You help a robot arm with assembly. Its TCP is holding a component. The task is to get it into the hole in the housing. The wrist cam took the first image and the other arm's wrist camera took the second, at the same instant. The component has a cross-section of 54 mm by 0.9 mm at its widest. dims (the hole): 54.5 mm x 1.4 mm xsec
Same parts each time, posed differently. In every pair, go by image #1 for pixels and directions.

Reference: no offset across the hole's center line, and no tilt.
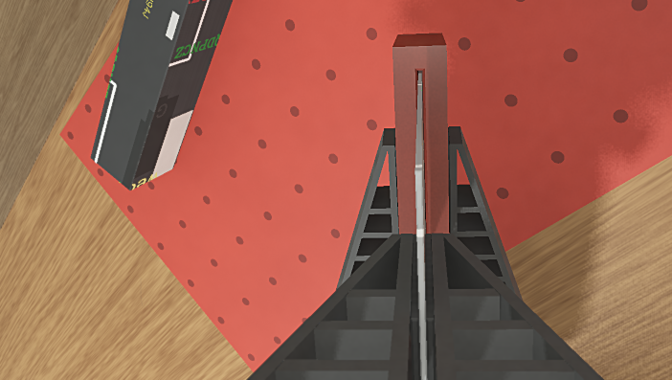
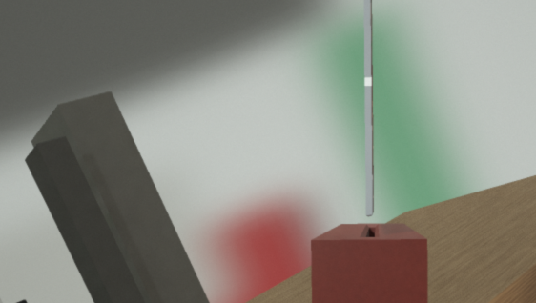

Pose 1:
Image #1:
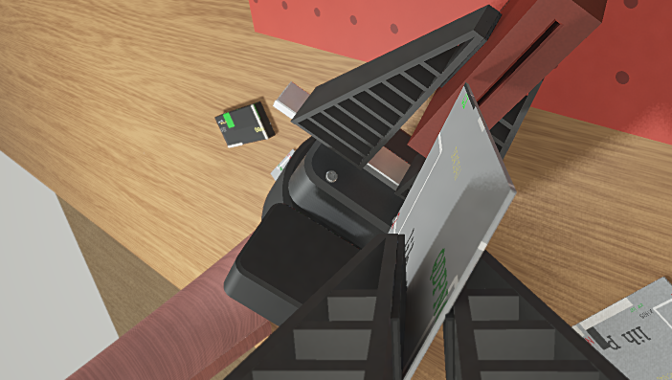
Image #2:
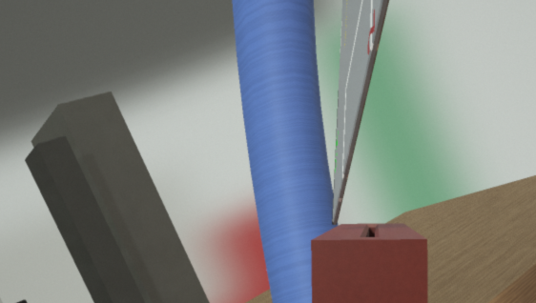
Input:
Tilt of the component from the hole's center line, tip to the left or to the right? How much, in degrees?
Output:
left, 9°
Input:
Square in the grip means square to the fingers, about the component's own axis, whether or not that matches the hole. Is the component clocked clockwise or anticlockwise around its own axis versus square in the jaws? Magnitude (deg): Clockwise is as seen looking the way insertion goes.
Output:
clockwise, 27°
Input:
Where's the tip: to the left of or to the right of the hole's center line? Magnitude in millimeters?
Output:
left, 8.0 mm
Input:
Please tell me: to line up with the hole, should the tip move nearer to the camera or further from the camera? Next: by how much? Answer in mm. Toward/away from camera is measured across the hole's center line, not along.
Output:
nearer, 22.7 mm
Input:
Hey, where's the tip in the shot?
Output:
[422, 169]
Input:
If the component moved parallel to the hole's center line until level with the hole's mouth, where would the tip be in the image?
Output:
[438, 137]

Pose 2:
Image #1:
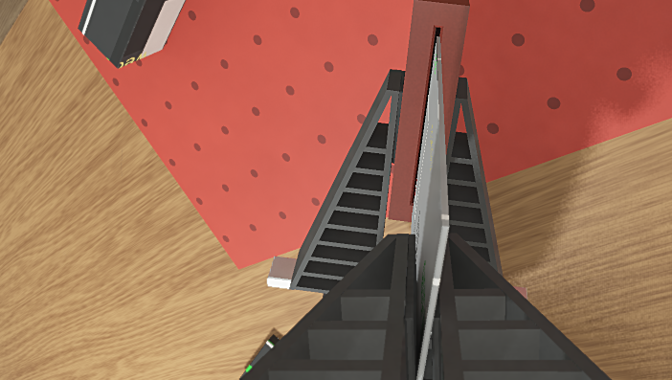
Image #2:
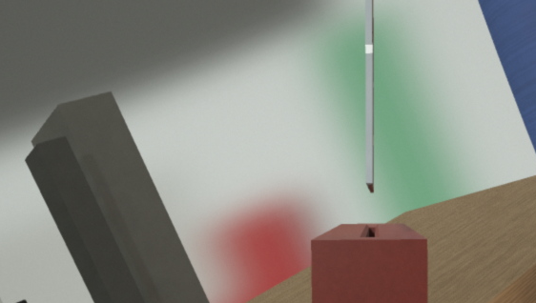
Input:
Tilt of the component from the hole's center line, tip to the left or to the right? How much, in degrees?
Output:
0°
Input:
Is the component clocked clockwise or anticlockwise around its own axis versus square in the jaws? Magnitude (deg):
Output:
clockwise, 8°
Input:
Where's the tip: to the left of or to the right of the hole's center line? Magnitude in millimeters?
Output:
0.0 mm
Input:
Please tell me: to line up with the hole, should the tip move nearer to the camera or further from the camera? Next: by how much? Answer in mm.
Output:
0.0 mm
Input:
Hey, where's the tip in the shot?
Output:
[424, 132]
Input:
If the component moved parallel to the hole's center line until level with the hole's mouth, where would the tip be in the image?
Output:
[425, 122]

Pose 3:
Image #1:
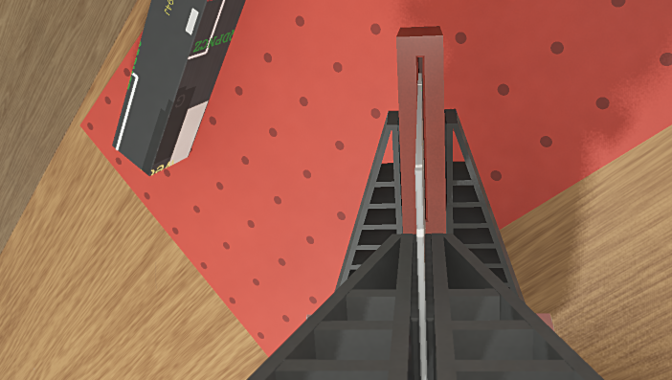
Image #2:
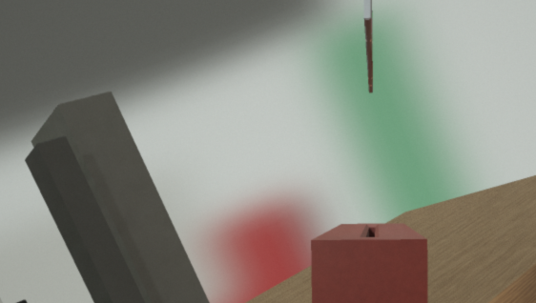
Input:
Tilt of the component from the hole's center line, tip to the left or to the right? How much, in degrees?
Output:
0°
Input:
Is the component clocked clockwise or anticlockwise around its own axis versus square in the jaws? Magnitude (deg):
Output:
0°
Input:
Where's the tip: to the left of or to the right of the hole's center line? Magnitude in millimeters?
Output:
0.0 mm
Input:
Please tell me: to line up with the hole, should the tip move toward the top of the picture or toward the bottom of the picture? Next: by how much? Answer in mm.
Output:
up, 0.2 mm
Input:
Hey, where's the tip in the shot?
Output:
[422, 169]
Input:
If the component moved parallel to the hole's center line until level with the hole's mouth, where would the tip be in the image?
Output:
[422, 142]

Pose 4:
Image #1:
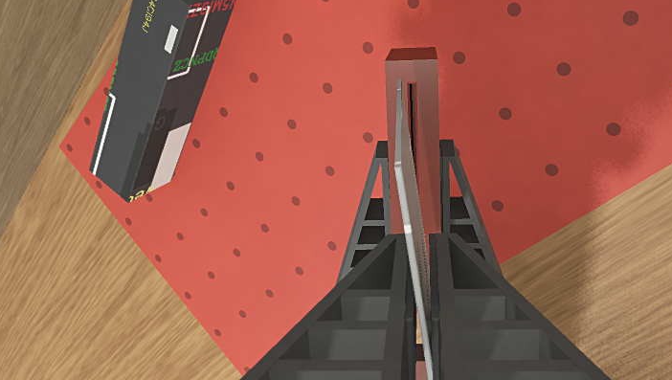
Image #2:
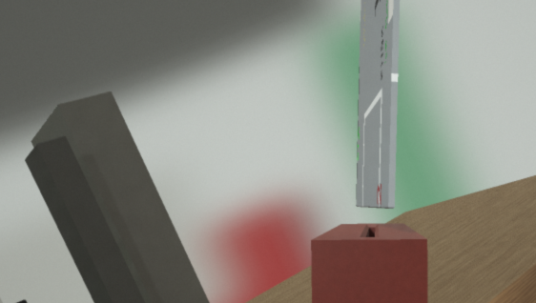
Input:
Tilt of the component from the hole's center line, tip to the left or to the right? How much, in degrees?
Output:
left, 2°
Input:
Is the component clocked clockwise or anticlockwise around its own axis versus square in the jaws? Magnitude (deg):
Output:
anticlockwise, 7°
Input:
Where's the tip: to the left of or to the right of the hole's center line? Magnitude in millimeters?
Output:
left, 0.2 mm
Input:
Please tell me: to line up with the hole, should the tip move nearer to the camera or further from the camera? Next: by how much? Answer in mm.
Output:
further, 2.5 mm
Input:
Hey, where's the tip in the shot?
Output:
[413, 174]
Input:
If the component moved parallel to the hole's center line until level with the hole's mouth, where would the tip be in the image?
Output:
[414, 170]

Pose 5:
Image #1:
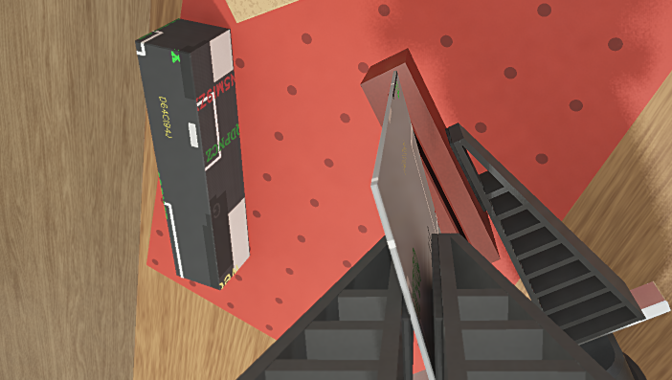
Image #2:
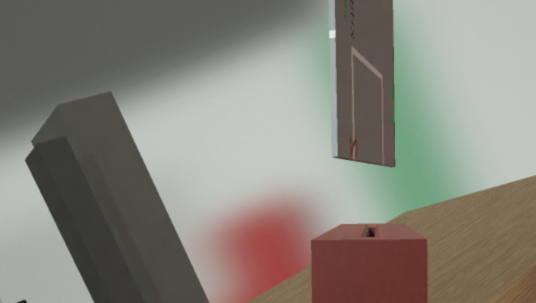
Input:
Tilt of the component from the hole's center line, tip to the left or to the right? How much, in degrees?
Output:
0°
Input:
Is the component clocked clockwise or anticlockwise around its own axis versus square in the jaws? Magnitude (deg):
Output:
anticlockwise, 13°
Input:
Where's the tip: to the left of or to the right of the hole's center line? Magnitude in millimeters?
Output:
left, 3.3 mm
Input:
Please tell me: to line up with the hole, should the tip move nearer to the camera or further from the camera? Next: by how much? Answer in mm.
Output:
further, 7.3 mm
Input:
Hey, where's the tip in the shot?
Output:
[420, 163]
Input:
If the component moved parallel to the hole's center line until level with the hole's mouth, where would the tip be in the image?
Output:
[420, 151]
